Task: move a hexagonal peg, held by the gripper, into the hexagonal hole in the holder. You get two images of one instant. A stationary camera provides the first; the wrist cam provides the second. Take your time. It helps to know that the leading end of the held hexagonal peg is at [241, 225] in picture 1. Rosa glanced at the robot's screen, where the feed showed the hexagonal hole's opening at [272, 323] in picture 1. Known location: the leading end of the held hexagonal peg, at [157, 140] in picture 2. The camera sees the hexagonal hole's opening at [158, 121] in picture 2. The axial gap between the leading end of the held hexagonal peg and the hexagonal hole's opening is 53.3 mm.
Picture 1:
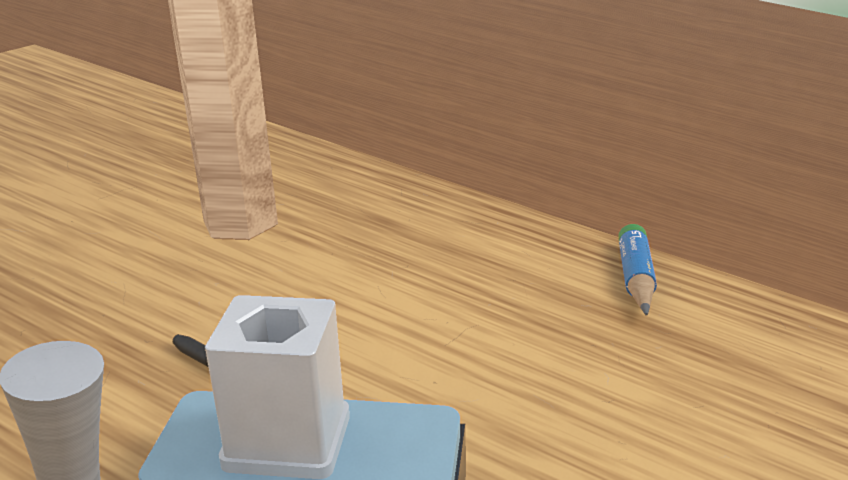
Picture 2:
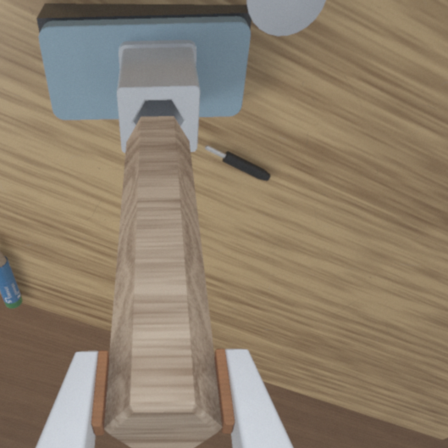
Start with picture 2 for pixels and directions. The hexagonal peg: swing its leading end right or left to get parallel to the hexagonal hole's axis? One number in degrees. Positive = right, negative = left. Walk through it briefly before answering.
Leading end at [157, 140]
50 mm back along its center line: [159, 219]
If it were straight, that would be at [159, 219]
The difference has a component of 0.0 px right
At about 3.01 px/mm, that's 0.0 / 3.01 = 0.0 mm
Its rear end leans asin(0.0 / 50) = 0° that way
Answer: 0
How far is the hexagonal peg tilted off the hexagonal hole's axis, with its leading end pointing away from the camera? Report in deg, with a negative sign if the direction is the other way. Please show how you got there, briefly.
Leading end at [157, 140]
50 mm back along its center line: [159, 219]
If it were straight, that would be at [159, 219]
The difference has a component of 0.0 px toward the camera
At about 2.29 px/mm, that's 0.0 / 2.29 = 0.0 mm
Its rear end leans asin(0.0 / 50) = 0° that way
Answer: 0
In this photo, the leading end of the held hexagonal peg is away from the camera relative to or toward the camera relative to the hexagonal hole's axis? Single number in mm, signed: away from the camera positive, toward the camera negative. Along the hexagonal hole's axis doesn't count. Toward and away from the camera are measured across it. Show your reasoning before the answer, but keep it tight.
Picture 2: leading end at [157, 140], hexagonal hole at [158, 121]
Picture 1: leading end at [241, 225], hexagonal hole at [272, 323]
Let g be the gap along the axis, d the offset away from picture 2's camera, and s the offset to the right in picture 2
s ≈ -0.7 mm
In picture 2 it looks 7.3 mm out along the axis: 0.48 g + 0.88 d = 7.3
In picture 1 it looks 34.1 mm out along the axis: 0.84 g + 0.51 d + 0.18 s = 34.1
Solving: g = 53.4 mm, d = -20.8 mm
Answer: -20.8
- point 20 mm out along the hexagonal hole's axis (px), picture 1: [266, 278]
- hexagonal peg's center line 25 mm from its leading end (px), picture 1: [231, 157]
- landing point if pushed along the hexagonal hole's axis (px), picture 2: [156, 84]
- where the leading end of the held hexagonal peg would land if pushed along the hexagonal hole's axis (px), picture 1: [259, 354]
